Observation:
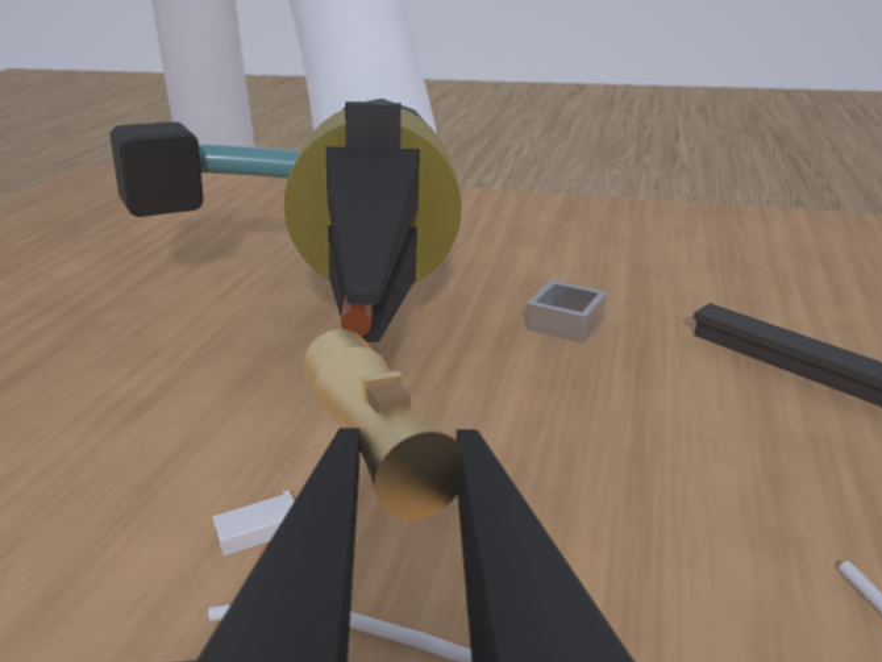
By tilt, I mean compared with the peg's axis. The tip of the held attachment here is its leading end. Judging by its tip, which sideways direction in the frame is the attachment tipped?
Left

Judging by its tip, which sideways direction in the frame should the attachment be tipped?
Right

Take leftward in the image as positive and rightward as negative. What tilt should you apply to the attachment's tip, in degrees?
-19°

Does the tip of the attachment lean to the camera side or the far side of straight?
It leans to the far side, by 9°.

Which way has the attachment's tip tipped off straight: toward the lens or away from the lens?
Away from the lens, by 9°.

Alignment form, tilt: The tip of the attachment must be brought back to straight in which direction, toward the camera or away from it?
The tip must be brought back 9° toward the camera.

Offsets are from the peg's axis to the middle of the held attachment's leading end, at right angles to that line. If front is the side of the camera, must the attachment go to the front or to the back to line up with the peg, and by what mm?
To the front, 3 mm.

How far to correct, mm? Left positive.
-4 mm

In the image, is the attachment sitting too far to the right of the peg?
No

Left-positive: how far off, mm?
4 mm
